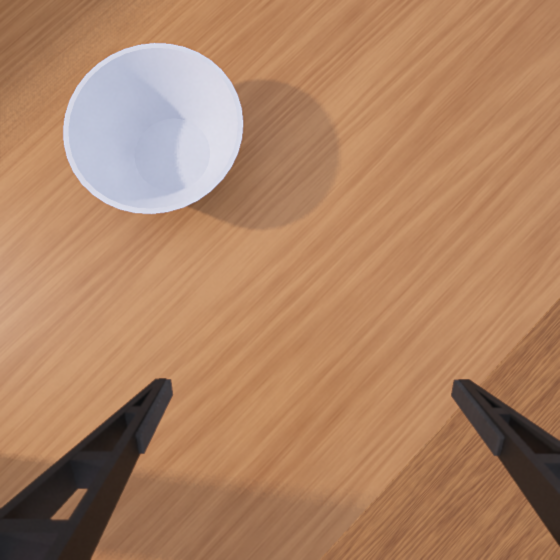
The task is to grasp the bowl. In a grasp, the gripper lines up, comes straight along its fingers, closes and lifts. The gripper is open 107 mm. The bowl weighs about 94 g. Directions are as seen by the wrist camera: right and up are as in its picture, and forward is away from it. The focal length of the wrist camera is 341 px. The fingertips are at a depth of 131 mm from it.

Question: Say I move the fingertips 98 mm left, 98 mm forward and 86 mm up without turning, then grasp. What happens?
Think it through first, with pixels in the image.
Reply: Open fingertips: (72, 213) and (231, 212)
Their height above the table: 38 mm
Way in: clear.
The fingers overlap it by 6 mm from their tips.
They only catch its edge, so the first finger pushes it aside.
Answer: A finger catches its edge, and pushes it aside.
